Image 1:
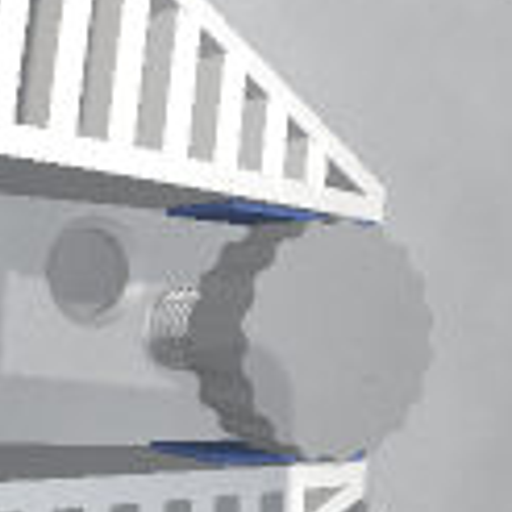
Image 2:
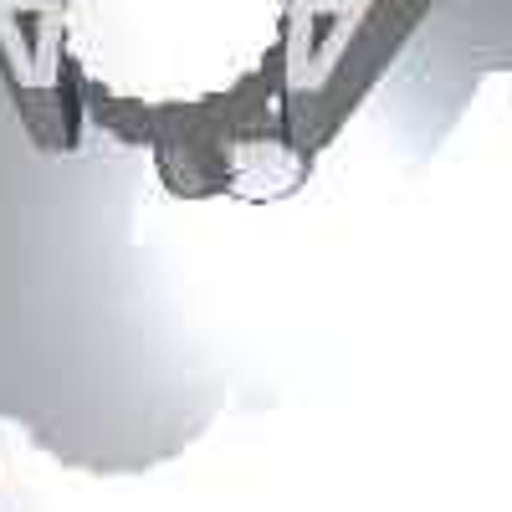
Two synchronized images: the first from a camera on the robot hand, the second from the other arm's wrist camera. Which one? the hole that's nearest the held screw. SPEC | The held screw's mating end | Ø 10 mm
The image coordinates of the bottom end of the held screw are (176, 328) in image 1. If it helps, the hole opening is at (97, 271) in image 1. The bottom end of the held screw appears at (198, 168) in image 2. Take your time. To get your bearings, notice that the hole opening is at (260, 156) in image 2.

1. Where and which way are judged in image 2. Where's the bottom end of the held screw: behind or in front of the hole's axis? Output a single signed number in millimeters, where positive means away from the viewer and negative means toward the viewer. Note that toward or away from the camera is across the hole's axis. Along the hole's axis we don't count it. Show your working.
Image 2: leading end at (198, 168), hole at (260, 156)
Image 1: leading end at (176, 328), hole at (97, 271)
Let g be the gap along the axis, d the offset away from image 2's camera, and s the offset to the right in image 2
s ≈ -7.5 mm
In image 2 it looks -0.5 mm out along the axis: 0.54 g + 0.84 d + 0.02 s = -0.5
In image 1 it looks 9.4 mm out along the axis: 0.44 g - 0.89 d - 0.07 s = 9.4
Solving: g = 8.4 mm, d = -5.8 mm
Answer: -5.8

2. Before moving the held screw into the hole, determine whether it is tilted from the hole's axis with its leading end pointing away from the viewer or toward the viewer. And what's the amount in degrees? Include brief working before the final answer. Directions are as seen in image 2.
If it were straight, the held screw would be seen about 33° from end-on
It's seen about 33° from end-on
Its tail end leans 33 - 33 = 0°
Answer: 0°

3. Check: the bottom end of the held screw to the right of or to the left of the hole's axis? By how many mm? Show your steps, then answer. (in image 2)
Leading end at (198, 168), hole at (260, 156)
Gap along the axis ≈ 8.4 mm
Pushed straight in, it lands at (204, 205)
Its miss has a component of 62.4 px to the left
Scale that way ≈ 8.28 px/mm
Offset = 62.4 / 8.28 = 7.5 mm
Answer: Left, 7.5 mm
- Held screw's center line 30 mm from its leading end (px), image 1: (333, 339)
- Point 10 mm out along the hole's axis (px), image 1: (135, 270)
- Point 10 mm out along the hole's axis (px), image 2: (254, 111)
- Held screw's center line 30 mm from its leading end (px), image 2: (173, 22)
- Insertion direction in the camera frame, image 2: [-0.04, 0.59, 0.81]
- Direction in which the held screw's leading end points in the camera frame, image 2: [-0.04, 0.59, 0.81]
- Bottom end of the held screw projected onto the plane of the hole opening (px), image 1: (143, 326)

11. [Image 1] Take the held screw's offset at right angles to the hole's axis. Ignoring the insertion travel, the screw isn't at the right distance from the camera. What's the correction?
Bring it closer to the camera.

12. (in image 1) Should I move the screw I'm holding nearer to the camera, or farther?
I should move it nearer.
